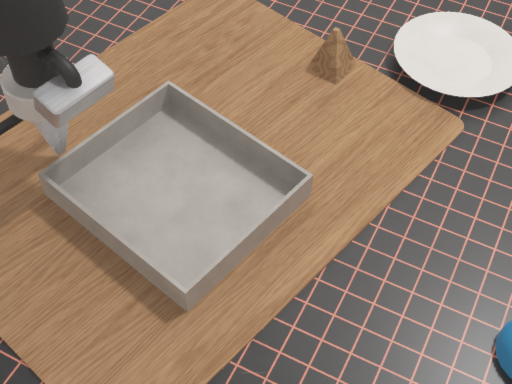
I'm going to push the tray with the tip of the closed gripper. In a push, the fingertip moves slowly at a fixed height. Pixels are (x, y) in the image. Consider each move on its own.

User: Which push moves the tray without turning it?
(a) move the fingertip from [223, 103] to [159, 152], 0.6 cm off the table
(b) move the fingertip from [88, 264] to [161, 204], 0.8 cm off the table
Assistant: (b)
